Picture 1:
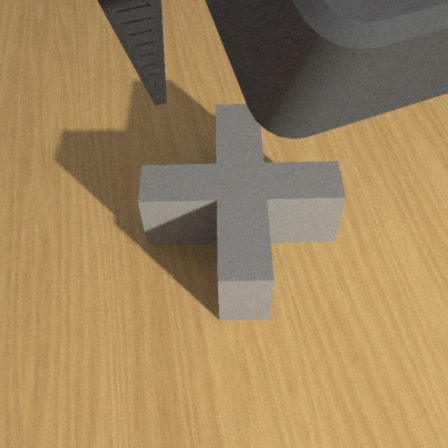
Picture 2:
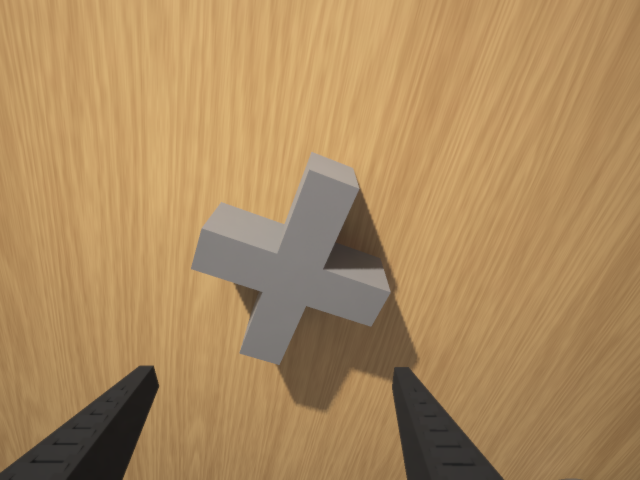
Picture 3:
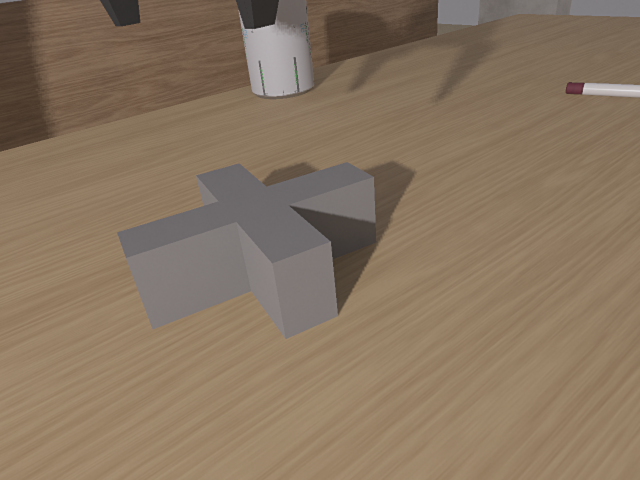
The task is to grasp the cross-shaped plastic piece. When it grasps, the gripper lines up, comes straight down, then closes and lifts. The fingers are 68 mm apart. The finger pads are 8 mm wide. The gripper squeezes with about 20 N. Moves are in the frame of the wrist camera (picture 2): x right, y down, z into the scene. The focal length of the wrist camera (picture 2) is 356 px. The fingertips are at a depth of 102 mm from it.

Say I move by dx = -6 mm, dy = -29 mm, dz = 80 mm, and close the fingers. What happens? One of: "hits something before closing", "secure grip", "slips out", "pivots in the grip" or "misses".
hits something before closing

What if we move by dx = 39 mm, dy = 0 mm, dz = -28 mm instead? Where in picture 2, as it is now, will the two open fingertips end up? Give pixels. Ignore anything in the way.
(282, 426) and (607, 428)

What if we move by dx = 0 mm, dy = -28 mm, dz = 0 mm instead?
(156, 278) and (393, 279)
